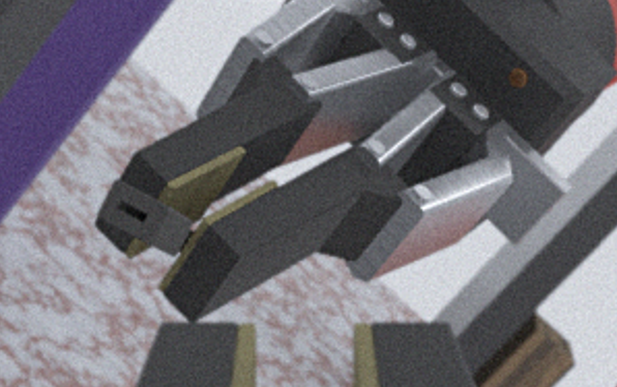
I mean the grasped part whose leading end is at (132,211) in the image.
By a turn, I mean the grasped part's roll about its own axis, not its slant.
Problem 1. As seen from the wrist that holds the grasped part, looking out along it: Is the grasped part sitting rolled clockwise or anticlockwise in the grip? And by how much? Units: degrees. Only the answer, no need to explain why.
16 deg clockwise

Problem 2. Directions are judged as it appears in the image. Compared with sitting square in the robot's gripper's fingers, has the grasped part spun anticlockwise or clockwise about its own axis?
Anticlockwise

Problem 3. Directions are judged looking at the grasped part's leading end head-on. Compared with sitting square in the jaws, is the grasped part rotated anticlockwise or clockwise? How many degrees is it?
16 deg anticlockwise
